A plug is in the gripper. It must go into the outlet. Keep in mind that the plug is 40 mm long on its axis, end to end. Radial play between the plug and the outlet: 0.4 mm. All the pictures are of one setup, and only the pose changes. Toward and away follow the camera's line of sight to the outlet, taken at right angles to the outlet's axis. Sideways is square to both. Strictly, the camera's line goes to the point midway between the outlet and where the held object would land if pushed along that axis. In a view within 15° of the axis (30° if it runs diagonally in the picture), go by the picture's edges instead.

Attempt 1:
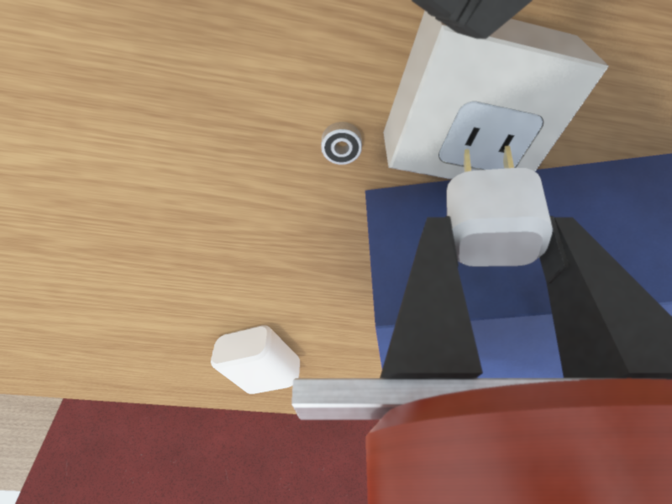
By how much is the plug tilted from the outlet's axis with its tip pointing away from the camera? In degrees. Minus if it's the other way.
-1
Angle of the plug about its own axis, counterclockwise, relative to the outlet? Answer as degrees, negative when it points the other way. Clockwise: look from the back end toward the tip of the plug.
+24
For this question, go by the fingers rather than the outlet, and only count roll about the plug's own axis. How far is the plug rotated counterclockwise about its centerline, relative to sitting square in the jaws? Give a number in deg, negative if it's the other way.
+12
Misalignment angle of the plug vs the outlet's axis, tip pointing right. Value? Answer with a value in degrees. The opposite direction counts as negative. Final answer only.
+9
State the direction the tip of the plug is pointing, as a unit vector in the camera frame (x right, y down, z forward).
[0.12, -0.80, 0.59]

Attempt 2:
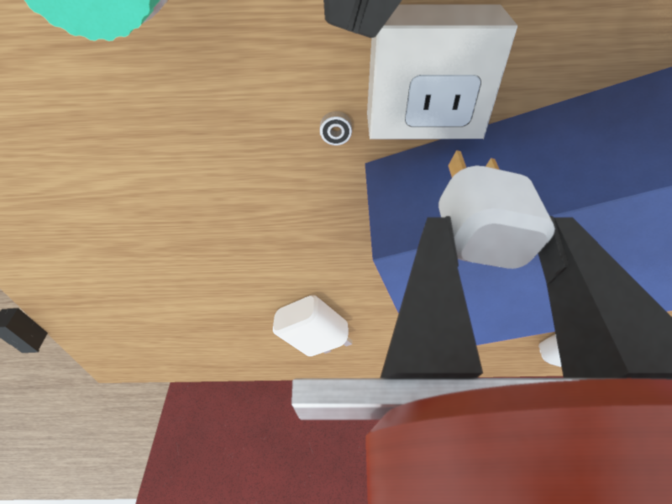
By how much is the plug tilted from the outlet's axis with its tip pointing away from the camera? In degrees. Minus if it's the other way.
0
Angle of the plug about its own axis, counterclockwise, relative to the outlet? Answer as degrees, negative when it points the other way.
-14
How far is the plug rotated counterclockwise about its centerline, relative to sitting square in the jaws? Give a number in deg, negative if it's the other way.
-14
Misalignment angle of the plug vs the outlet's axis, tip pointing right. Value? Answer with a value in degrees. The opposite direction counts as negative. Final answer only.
0
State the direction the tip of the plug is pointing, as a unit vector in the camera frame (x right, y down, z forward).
[0.00, -0.74, 0.68]
